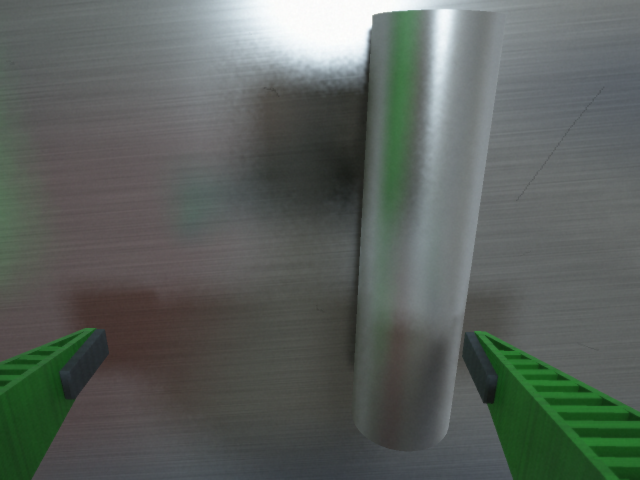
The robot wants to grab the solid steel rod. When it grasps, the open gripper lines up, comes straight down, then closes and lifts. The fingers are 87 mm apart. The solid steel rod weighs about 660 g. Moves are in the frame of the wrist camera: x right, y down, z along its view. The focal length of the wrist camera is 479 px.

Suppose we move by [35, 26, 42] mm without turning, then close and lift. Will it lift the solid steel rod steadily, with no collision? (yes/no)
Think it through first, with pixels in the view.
Open fingertips: [269, 391] and [531, 394]
Their height above the table: 7 mm
Way in: clear.
The fingers overlap it by 23 mm from their tips.
Width at the pads: 30 mm
Once gripped, the pads press on it head-on.
Weight: about 660 g
Center of mass: [415, 245], 57 mm horizontally from the middle of where it's gripped
That's more twist than the pads can resist.
Answer: no

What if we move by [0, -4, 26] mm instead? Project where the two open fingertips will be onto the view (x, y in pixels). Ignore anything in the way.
[146, 307] and [437, 310]
